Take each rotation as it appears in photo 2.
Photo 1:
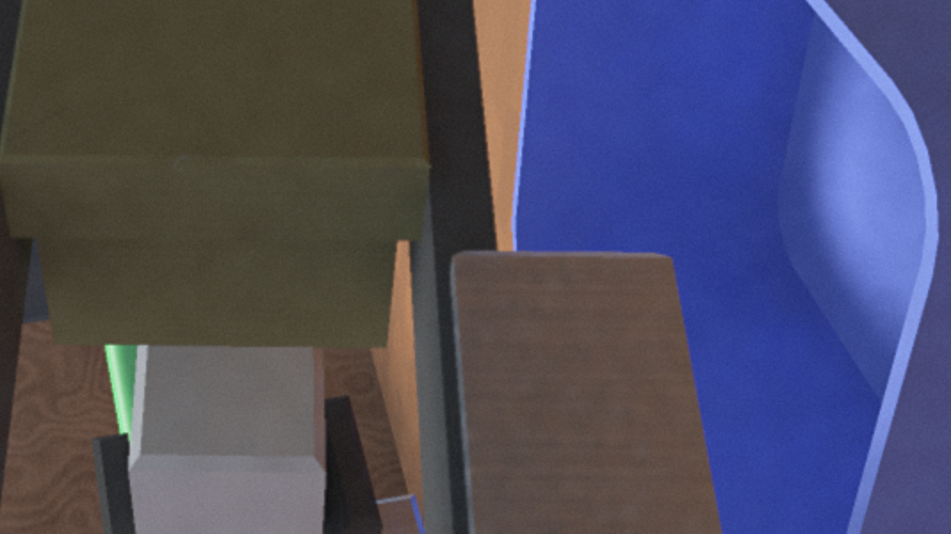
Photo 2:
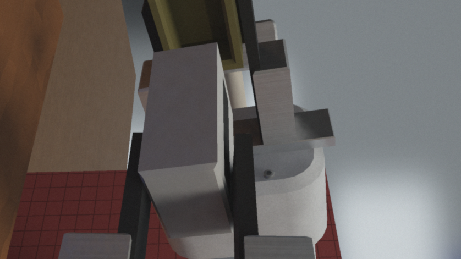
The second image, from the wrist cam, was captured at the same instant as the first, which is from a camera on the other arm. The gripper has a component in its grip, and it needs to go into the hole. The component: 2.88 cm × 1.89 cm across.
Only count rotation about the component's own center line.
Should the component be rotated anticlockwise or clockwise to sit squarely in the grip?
clockwise
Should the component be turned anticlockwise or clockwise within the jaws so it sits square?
clockwise
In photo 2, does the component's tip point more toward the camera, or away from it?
away
